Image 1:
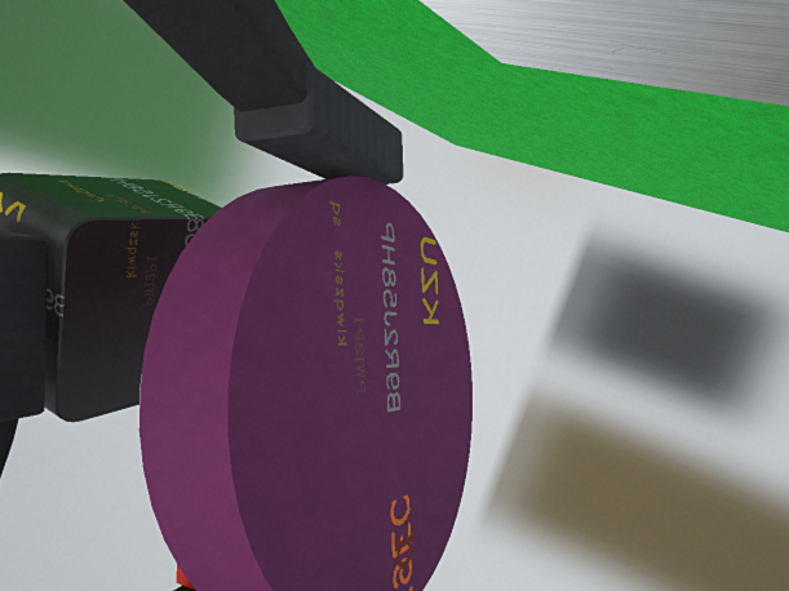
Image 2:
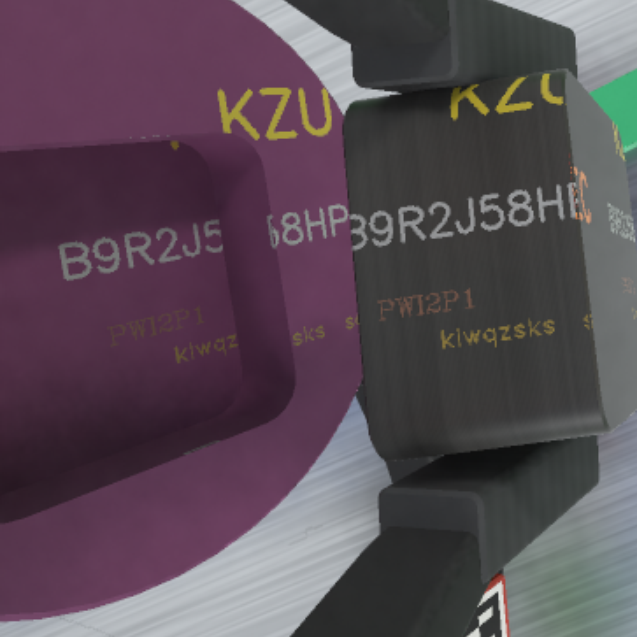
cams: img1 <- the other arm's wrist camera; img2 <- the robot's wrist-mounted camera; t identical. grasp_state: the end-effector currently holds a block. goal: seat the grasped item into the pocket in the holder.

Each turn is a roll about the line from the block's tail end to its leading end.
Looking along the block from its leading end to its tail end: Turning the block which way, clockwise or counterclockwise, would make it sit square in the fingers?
Clockwise

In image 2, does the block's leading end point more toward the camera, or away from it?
Away

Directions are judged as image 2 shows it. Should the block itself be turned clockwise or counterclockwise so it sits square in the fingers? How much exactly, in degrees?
Counterclockwise, 8°

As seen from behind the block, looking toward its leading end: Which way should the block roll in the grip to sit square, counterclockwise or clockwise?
Counterclockwise
